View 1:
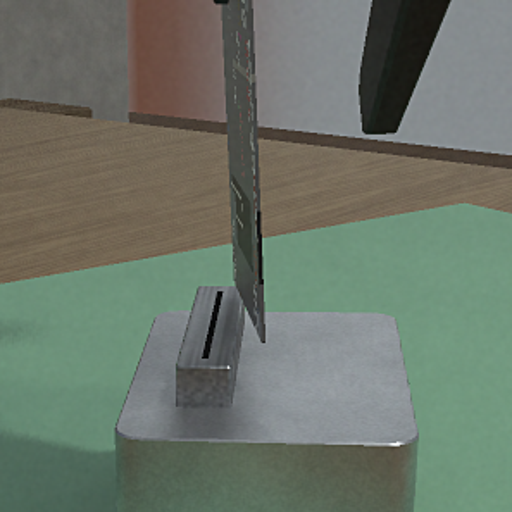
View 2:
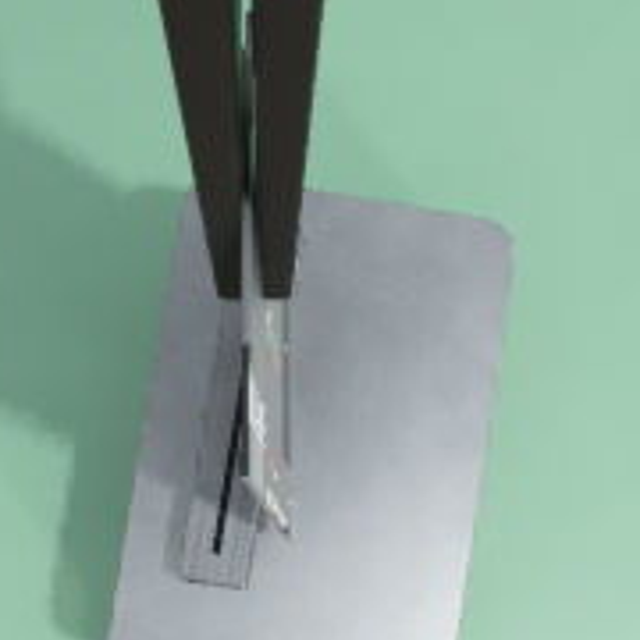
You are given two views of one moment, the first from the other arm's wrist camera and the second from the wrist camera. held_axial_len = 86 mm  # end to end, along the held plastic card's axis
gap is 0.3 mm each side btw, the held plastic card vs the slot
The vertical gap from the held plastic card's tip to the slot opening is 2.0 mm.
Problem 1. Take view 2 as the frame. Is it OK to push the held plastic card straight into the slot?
No. Swing the held plastic card's tail end 3 deg to the right, pivoting on its tip. Roll it 9 deg clockwise, as seen from its tail end. Move the held plastic card 8.4 mm to the left and 1.8 mm toward the bottom of the picture. Then push it straight in.
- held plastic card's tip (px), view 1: x=248, y=310
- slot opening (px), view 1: x=213, y=322
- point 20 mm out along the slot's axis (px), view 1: x=213, y=236
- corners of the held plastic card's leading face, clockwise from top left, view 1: x=234, y=284, x=238, y=283, x=264, y=341, x=260, y=341
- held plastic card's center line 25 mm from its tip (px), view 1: x=244, y=202
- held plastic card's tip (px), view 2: x=290, y=384
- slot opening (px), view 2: x=241, y=396
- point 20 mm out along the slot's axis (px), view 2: x=236, y=375
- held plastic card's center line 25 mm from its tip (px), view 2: x=281, y=352
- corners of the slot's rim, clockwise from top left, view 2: x=262, y=249, x=270, y=251, x=220, y=549, x=212, y=548
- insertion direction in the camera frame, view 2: [0.00, -0.01, 1.00]
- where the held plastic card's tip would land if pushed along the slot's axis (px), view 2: x=290, y=386
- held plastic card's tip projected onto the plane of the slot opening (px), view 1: x=248, y=319
